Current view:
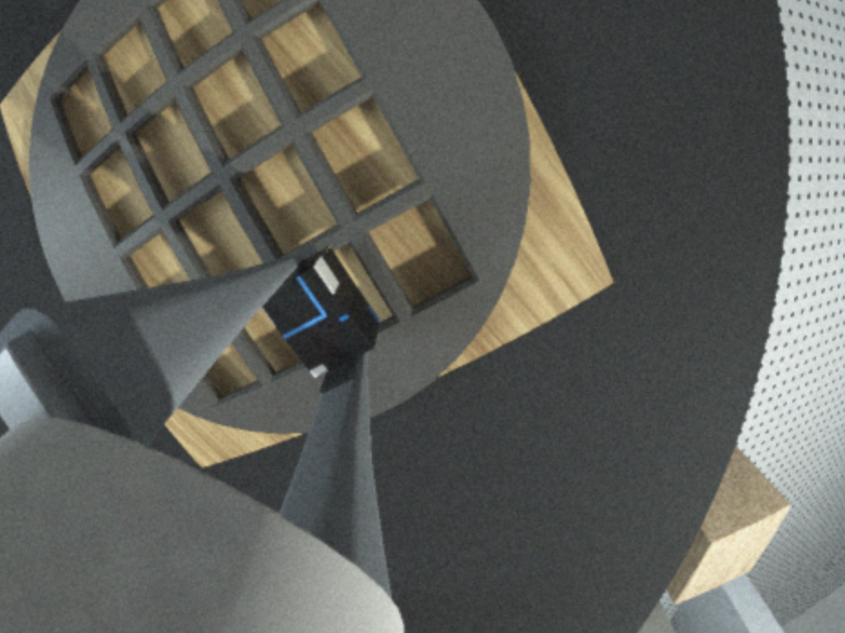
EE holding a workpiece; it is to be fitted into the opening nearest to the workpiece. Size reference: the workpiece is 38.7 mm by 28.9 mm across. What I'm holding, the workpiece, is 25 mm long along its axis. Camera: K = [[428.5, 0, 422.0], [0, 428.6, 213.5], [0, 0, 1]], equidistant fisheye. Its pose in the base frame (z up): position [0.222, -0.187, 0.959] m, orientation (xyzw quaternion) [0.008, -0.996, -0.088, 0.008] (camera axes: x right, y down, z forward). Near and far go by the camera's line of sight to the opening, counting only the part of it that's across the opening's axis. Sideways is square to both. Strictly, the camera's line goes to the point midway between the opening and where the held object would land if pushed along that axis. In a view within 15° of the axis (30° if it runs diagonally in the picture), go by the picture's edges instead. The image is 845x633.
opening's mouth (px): (342, 298)
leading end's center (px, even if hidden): (327, 298)
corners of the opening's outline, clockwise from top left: (290, 276), (347, 244), (394, 320), (337, 348)
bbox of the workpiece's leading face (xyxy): [277, 246, 378, 345]
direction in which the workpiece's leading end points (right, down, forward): [0.01, -0.22, 0.98]
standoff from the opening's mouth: 12.7 mm
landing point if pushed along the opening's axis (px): (333, 288)
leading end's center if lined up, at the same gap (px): (337, 309)

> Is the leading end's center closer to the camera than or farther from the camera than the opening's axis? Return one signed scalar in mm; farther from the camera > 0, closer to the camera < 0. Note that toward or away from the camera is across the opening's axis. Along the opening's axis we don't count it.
-2.6

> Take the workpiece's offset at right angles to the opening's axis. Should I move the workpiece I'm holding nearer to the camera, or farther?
I should move it farther.

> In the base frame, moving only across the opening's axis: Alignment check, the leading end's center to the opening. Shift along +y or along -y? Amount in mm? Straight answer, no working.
+y, 4.9 mm

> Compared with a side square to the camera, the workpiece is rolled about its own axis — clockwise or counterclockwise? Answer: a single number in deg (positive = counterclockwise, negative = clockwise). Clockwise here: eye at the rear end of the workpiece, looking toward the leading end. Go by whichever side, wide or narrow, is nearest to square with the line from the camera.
-30

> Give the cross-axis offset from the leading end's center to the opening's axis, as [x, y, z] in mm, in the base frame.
[-3.9, 4.9, 0.0]

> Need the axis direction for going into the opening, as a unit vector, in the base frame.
[0.00, 0.00, -1.00]

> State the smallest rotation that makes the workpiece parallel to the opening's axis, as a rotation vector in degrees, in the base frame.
[3, -1, 0]

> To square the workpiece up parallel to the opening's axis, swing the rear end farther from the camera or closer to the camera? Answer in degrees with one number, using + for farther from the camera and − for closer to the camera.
-3
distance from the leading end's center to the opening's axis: 6.3 mm
